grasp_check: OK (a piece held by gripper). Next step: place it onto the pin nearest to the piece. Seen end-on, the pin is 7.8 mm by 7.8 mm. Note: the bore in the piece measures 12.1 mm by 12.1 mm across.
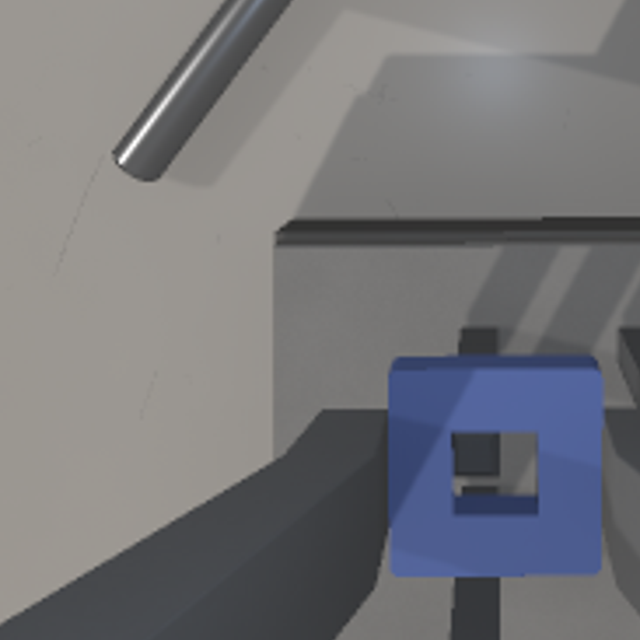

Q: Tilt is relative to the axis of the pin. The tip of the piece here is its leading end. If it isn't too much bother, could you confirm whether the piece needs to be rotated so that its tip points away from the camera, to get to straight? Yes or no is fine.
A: Yes

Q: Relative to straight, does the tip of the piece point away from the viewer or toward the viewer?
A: toward

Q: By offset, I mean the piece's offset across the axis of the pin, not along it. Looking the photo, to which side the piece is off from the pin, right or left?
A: Right

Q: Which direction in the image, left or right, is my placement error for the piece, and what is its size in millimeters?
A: Right, 3.1 mm

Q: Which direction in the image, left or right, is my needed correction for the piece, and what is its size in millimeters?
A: Left, 3.1 mm

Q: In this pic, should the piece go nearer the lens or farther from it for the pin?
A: Farther
